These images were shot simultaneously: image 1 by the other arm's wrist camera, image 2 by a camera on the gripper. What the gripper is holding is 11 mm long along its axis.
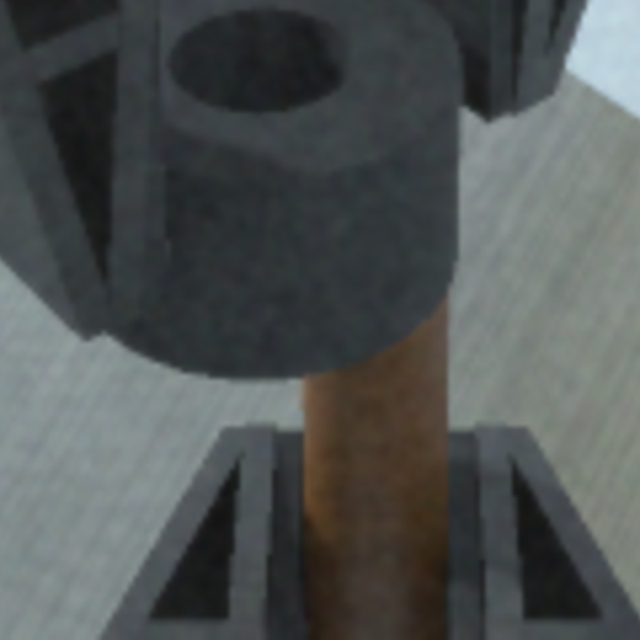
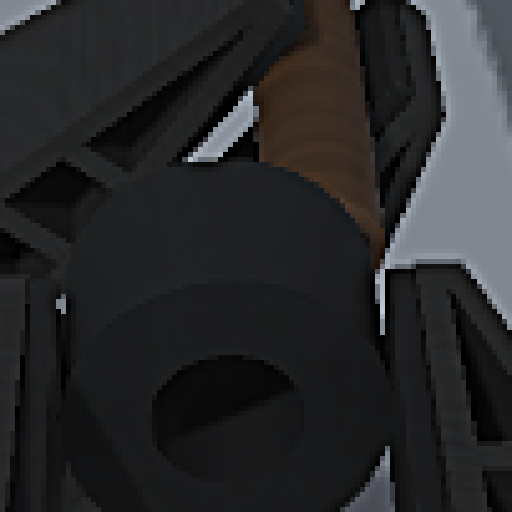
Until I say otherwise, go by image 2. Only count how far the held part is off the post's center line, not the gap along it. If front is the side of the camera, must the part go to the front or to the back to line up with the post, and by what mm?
To the back, 0.7 mm.

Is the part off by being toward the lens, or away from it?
Toward the lens, 0.7 mm.

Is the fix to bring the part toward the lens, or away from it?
Away from the lens, 0.7 mm.

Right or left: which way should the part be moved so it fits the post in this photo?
right
